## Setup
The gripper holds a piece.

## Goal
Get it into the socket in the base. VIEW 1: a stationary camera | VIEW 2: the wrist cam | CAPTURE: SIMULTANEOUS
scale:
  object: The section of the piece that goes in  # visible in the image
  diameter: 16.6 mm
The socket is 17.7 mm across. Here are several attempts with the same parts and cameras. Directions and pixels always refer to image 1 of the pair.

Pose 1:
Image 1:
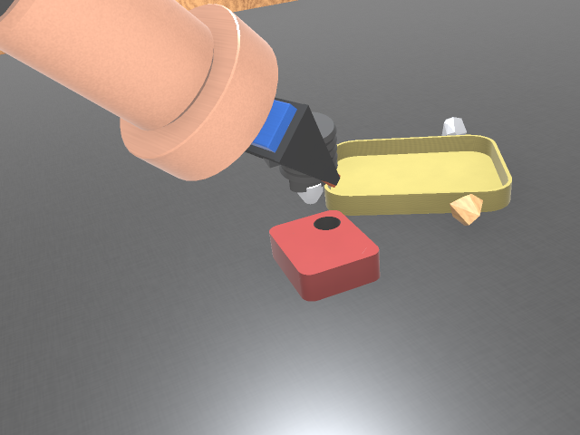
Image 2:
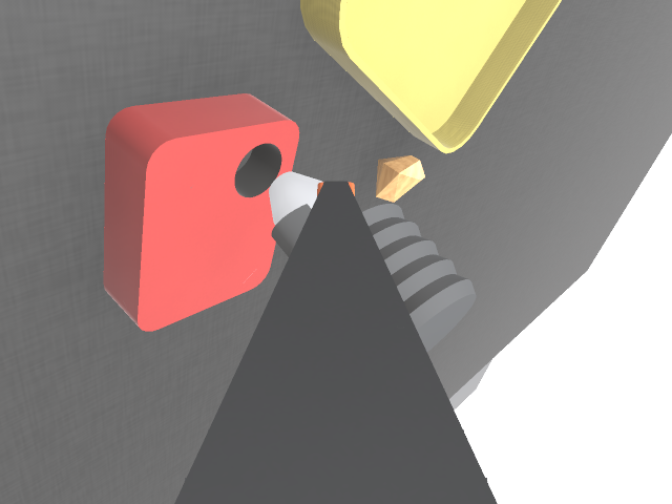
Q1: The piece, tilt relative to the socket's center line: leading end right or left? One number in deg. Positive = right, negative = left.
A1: -2
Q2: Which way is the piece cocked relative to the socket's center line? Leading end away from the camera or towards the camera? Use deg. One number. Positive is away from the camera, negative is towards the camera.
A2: 12

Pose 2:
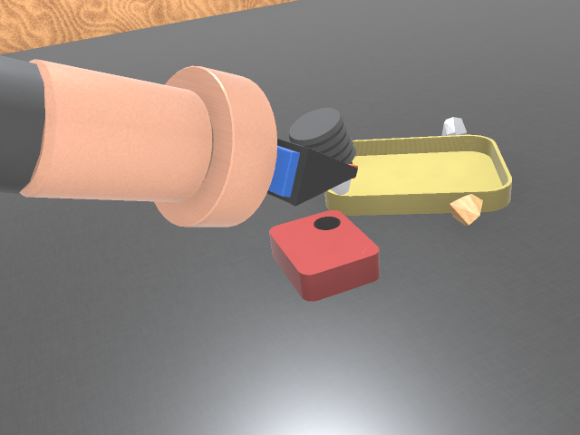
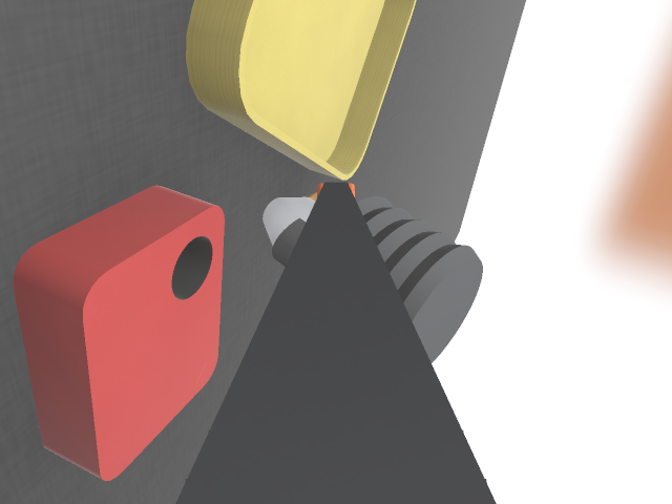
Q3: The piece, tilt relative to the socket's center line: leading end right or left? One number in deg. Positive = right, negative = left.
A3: 15
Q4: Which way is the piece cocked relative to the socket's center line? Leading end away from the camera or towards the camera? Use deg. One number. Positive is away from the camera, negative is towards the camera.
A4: 10

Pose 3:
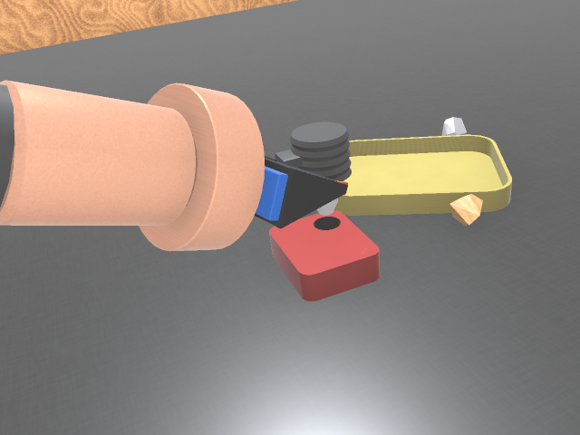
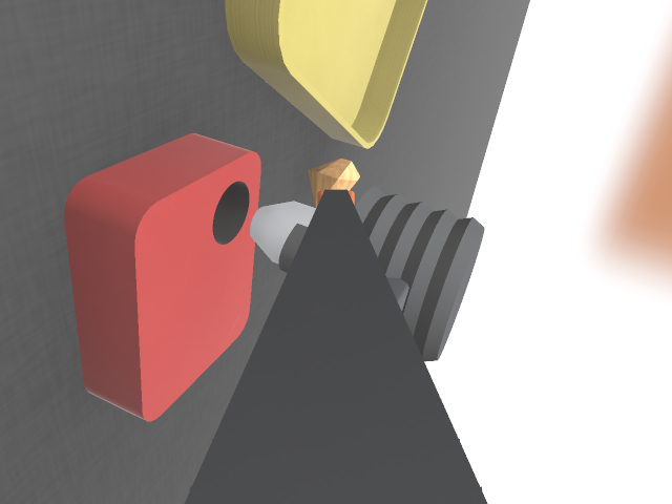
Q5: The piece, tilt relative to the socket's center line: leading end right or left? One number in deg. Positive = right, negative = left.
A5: 0
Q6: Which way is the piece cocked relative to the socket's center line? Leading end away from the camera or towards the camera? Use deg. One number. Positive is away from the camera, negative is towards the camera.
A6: 0
